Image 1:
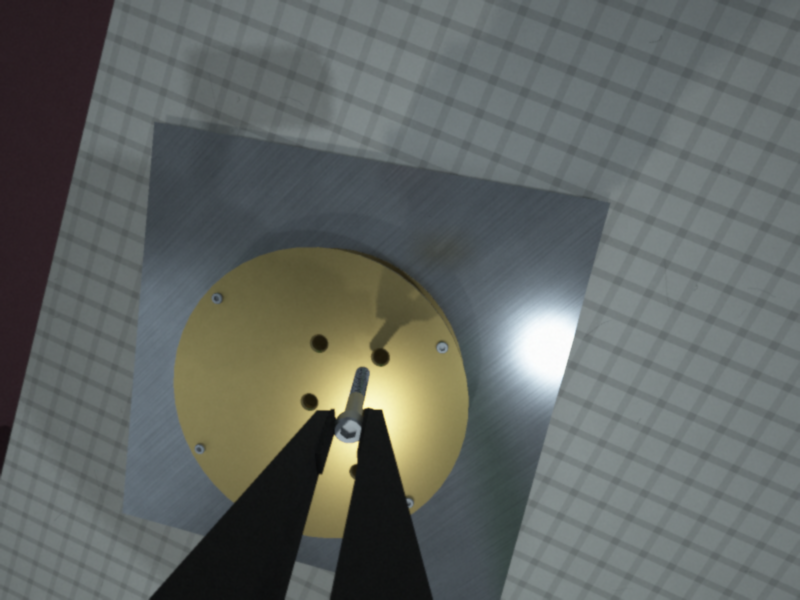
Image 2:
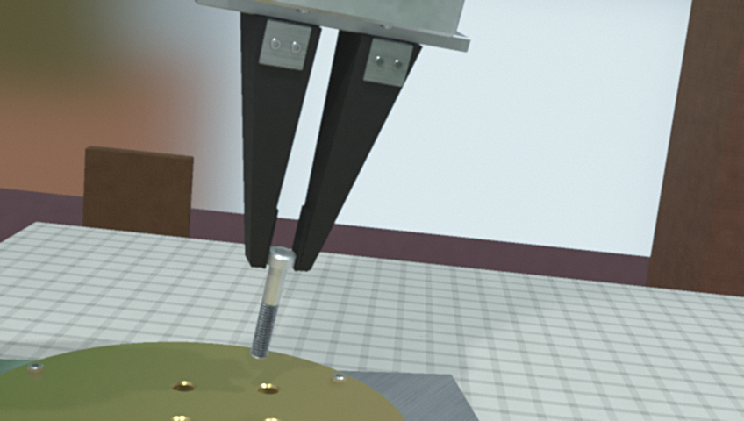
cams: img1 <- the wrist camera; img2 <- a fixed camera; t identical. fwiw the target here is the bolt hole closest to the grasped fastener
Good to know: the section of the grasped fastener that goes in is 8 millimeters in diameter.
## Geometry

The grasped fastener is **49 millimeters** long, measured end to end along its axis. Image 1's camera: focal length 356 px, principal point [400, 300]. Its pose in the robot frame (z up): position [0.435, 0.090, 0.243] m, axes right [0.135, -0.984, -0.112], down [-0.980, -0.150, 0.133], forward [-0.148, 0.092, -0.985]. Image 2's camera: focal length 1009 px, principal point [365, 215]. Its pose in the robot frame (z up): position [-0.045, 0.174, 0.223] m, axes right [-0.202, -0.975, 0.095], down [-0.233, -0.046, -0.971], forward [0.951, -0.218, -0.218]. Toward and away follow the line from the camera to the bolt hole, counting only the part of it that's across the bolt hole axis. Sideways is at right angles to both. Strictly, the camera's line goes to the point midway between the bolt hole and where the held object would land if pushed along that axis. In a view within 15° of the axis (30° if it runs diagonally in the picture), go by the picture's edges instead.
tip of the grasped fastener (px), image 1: [362, 372]
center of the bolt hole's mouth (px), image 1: [380, 357]
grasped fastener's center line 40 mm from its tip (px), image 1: [351, 417]
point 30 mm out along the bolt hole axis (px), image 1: [370, 375]
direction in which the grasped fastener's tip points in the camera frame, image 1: [0.02, -0.28, 0.96]
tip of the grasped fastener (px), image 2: [258, 354]
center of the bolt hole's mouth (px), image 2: [268, 389]
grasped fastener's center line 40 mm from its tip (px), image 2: [277, 271]
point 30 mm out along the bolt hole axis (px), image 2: [273, 324]
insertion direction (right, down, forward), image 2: [-0.09, 0.97, 0.22]
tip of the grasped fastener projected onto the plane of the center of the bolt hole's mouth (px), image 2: [255, 392]
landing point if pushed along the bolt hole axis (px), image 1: [369, 362]

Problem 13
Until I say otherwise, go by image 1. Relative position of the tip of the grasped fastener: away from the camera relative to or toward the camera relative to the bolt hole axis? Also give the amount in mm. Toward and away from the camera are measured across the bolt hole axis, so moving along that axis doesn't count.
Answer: away, 6.1 mm

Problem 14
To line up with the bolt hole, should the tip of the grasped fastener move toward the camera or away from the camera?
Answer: toward

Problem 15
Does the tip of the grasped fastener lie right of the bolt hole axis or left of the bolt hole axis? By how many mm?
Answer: left, 3.9 mm

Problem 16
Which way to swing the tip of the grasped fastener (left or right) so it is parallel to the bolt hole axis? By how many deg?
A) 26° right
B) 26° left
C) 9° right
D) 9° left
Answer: C

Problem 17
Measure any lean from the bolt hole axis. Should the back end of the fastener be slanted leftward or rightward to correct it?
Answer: It should be slanted leftward.

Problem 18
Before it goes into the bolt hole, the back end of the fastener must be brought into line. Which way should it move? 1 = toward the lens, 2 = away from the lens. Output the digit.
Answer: 1

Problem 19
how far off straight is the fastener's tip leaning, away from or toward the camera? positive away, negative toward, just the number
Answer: -5°

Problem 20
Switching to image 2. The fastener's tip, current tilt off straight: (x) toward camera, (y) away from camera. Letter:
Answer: y

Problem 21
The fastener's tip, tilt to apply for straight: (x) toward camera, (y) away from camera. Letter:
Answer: x
